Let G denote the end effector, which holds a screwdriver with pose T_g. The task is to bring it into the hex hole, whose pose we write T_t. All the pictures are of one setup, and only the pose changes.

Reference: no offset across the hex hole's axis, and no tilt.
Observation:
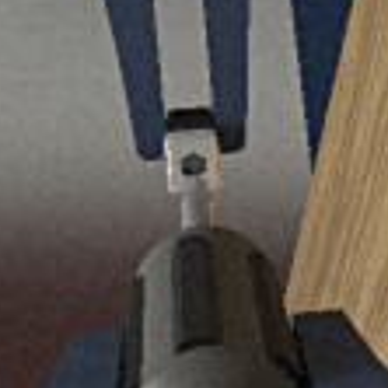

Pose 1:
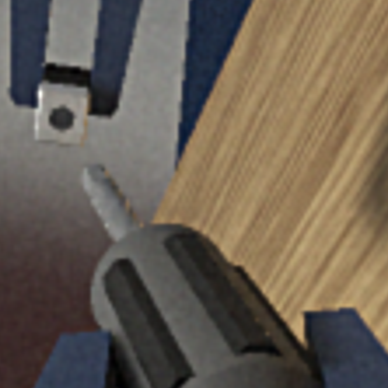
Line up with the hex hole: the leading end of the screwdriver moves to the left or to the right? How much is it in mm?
left, 6 mm

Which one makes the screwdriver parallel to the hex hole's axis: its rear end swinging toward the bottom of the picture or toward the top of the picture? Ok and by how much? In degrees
up, 2°
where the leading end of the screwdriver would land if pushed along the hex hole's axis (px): (95, 137)

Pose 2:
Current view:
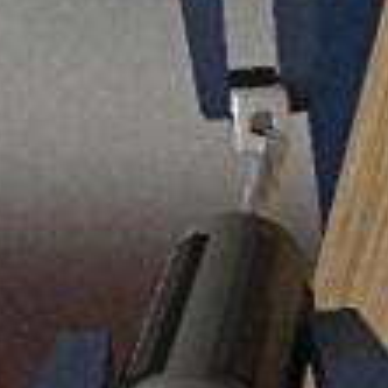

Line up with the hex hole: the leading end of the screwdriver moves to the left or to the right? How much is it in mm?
left, 1 mm

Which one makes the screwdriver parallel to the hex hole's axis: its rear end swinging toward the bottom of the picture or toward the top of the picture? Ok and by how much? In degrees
up, 6°
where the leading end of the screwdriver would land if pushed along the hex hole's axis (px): (271, 131)
